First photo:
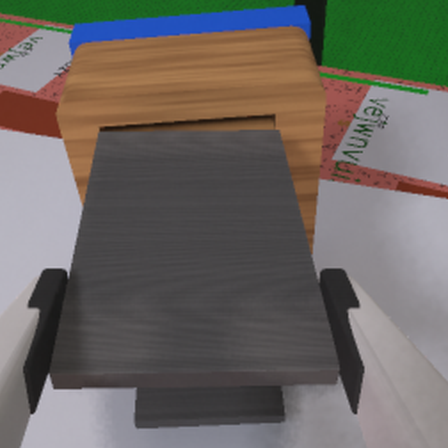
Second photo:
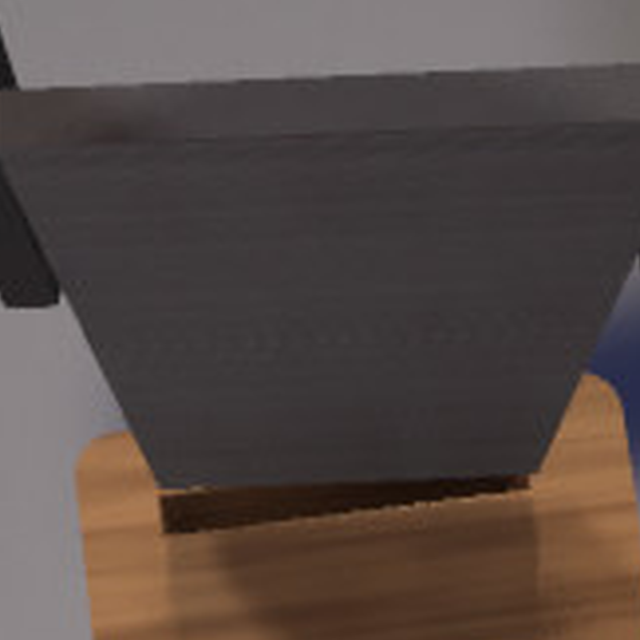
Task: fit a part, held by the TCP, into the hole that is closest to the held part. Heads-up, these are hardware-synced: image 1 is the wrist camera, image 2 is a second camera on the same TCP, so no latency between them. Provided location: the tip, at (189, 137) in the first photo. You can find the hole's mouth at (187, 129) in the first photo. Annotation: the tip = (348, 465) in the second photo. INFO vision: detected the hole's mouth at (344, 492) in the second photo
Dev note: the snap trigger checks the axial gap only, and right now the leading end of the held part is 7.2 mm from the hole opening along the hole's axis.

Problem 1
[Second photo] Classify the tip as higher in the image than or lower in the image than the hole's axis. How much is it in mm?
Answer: higher, 2 mm

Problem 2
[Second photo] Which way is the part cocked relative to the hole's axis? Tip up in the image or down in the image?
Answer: down

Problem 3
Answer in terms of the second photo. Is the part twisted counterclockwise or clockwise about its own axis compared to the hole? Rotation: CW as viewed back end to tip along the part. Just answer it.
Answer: clockwise

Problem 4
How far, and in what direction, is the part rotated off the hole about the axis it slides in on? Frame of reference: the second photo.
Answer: 5 degrees clockwise

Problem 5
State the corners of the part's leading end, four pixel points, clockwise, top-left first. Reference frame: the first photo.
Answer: (98, 131), (279, 129), (277, 144), (100, 145)

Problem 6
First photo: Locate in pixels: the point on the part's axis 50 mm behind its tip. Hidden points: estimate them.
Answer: (192, 256)

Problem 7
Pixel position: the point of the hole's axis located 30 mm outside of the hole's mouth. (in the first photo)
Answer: (186, 194)

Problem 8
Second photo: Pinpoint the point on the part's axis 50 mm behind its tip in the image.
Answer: (346, 301)

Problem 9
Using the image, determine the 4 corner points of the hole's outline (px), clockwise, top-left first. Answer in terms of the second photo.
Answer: (159, 496), (525, 449), (531, 489), (164, 536)

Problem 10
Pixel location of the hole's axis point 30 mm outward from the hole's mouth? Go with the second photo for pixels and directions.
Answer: (340, 432)

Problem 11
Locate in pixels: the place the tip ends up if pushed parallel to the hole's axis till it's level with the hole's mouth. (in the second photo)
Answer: (348, 478)

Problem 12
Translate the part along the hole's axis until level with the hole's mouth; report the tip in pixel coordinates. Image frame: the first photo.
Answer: (189, 123)

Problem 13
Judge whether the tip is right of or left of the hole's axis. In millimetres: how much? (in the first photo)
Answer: right, 1 mm
